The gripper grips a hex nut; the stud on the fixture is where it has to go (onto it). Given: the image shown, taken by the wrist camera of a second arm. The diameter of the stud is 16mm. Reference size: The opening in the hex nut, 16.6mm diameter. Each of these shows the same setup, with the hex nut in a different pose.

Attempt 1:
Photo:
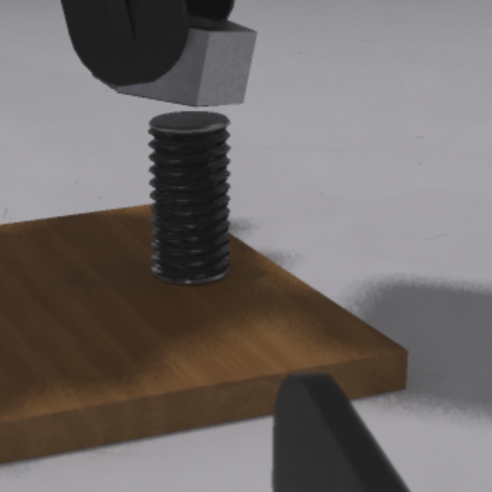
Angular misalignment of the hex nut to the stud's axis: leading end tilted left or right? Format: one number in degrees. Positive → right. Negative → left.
-11.1

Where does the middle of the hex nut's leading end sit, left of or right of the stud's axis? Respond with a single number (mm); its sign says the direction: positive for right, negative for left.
-4

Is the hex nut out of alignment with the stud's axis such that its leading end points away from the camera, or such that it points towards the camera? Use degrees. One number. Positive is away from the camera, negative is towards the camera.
-1.7
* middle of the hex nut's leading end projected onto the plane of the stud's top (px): x=167, y=118
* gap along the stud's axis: 5 mm

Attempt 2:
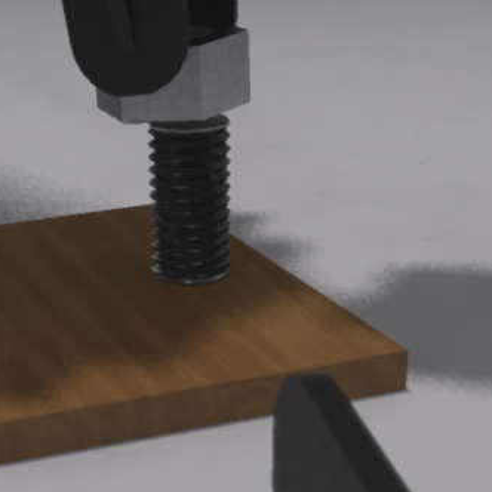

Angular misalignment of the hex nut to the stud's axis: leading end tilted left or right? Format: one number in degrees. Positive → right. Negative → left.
2.2

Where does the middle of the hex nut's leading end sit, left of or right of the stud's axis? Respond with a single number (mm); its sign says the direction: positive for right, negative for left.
-3

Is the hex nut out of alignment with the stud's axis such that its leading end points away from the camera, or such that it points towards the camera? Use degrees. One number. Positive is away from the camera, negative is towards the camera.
1.8
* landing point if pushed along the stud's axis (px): x=173, y=118
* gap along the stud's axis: 2 mm

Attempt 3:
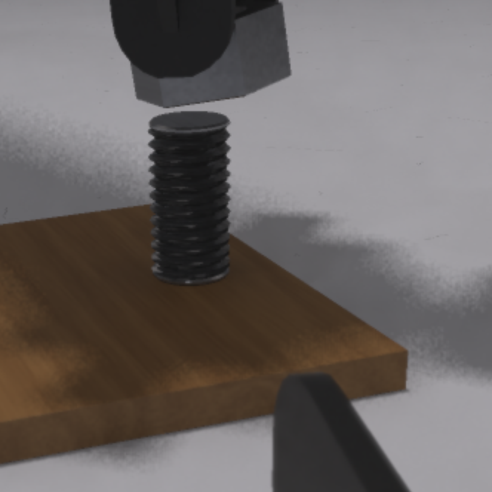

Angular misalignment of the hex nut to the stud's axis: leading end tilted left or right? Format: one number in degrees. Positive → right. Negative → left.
8.1

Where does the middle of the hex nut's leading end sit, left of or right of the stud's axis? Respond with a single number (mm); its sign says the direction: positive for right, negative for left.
5

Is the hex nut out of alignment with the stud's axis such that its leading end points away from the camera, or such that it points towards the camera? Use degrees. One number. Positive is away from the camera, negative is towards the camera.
-0.6
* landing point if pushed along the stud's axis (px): x=212, y=118
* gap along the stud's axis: 6 mm

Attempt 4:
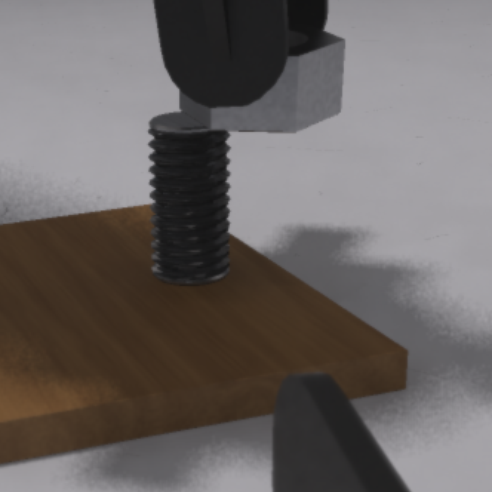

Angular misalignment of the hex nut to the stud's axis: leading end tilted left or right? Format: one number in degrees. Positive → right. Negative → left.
-1.2

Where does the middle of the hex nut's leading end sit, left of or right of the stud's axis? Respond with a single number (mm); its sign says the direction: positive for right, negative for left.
13

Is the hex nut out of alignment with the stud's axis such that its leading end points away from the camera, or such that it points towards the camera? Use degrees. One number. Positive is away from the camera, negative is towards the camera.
4.0
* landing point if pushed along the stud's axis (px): x=258, y=122
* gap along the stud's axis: 2 mm

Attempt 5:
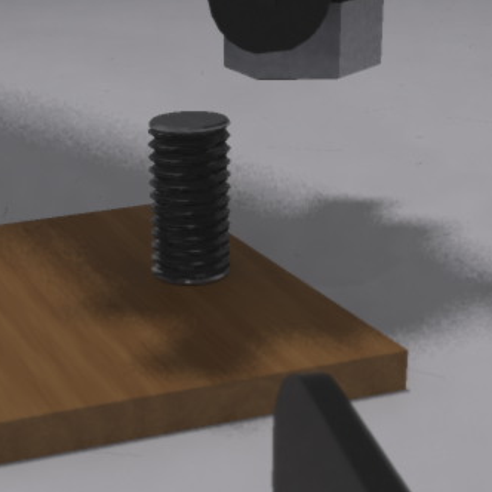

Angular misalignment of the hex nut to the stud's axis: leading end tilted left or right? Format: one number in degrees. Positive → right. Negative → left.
0.2

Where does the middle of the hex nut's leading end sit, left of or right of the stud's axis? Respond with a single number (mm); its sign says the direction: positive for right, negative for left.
21

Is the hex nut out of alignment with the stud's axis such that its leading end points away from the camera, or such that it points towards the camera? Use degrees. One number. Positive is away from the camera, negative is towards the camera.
1.0
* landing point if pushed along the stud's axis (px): x=300, y=106
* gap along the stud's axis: 8 mm

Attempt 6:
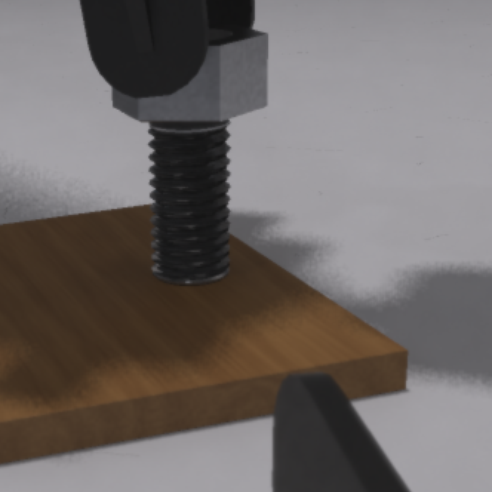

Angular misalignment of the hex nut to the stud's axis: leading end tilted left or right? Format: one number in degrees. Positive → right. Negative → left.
0.0

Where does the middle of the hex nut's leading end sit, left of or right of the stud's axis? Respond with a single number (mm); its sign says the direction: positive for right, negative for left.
0

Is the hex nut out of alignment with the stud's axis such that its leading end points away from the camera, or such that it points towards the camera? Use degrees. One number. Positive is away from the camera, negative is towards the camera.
0.0
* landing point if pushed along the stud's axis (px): x=188, y=118
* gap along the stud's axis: 2 mm

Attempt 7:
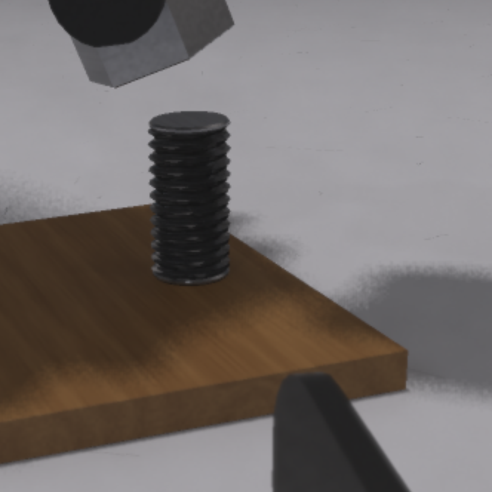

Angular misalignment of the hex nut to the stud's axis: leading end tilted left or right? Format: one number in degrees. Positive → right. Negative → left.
21.0

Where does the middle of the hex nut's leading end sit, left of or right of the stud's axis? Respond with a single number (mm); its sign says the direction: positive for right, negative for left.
-5

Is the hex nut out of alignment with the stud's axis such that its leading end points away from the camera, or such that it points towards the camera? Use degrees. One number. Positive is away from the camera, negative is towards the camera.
3.4
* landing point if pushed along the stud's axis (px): x=162, y=119
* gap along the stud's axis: 12 mm

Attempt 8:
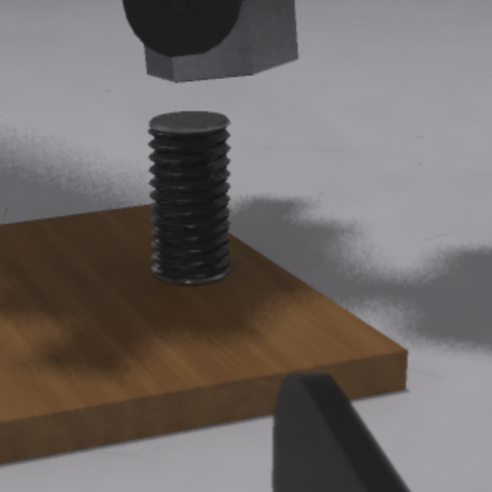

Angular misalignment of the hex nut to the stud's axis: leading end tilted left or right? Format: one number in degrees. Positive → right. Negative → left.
4.8

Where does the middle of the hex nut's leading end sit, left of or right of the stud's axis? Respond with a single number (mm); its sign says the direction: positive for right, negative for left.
6

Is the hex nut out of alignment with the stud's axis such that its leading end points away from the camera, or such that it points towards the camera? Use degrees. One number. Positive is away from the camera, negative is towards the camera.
-1.6
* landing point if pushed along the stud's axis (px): x=221, y=107
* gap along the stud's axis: 8 mm
